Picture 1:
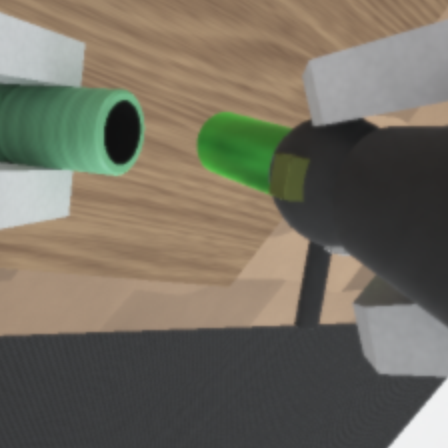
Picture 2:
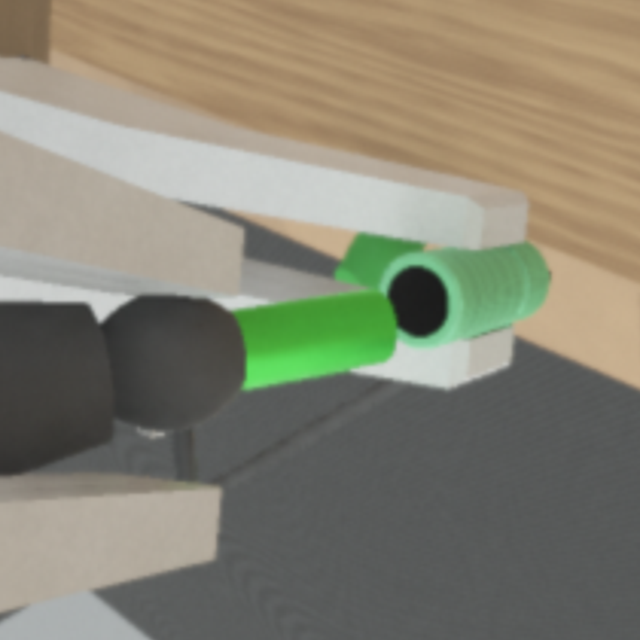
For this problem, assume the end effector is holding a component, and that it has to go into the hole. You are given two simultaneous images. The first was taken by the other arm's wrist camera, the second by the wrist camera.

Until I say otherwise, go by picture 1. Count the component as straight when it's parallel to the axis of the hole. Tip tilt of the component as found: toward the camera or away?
As found, the tip is tilted 31° away from the camera.

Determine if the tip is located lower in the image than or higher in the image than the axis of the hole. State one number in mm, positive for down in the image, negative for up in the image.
0.2

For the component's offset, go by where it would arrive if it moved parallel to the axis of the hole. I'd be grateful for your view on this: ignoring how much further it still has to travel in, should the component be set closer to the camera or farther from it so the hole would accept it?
closer

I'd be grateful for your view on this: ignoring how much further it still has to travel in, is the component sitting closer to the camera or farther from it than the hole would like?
farther
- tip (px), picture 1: x=222, y=142
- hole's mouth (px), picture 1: x=122, y=132
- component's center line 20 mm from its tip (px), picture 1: x=332, y=178
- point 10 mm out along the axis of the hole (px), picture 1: x=194, y=138
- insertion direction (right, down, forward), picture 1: [-0.89, -0.03, 0.46]
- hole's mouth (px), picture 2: x=417, y=301
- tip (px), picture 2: x=380, y=325
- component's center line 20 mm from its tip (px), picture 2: x=178, y=359
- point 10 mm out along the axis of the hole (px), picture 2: x=366, y=314
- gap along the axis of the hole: 12.1 mm
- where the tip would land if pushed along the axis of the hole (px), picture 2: x=442, y=309
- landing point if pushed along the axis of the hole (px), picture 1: x=136, y=135
